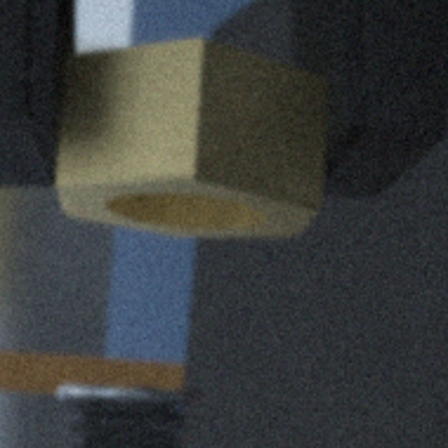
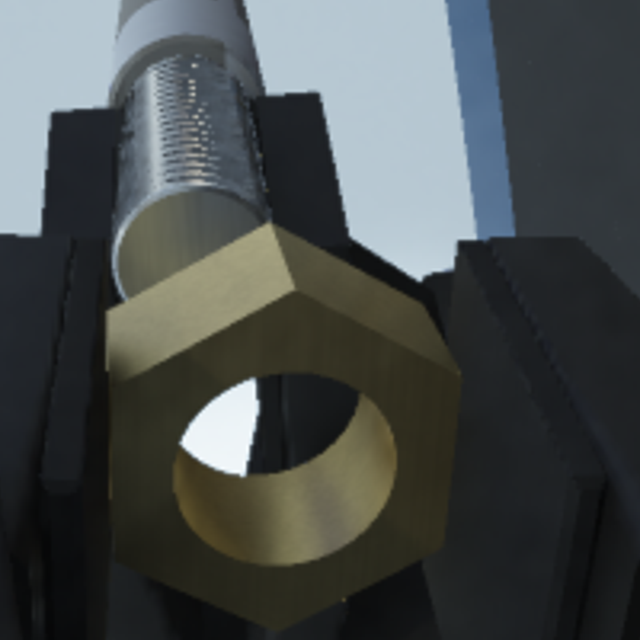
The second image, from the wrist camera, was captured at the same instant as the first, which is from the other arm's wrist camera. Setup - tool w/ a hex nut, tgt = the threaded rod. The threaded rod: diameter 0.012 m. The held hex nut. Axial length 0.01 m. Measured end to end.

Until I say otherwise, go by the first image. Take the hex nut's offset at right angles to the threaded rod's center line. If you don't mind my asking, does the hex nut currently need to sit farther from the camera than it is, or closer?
farther
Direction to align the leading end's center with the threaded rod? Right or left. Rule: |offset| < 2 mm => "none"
left
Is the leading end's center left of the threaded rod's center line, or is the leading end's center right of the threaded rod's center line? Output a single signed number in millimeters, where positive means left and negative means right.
-4
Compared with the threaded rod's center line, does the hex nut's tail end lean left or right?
right
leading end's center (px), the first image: (185,212)
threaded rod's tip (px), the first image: (130,388)
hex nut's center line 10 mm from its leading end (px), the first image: (194,90)
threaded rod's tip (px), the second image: (194,264)
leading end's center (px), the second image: (263,388)
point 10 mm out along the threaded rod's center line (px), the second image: (197,326)
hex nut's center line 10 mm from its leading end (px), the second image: (285,470)
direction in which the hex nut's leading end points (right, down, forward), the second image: [-0.06, -0.33, 0.94]
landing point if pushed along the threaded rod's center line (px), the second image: (250,296)
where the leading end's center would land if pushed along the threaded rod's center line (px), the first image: (182,388)
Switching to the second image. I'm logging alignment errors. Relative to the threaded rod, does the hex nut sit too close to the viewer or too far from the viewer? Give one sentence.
It sits too far from the viewer.
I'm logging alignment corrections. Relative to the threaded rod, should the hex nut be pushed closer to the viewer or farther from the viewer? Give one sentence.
It should be pushed closer to the viewer.
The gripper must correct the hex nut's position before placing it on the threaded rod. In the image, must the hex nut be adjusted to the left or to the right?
To the left
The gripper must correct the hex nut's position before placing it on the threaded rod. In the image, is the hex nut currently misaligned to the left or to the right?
To the right
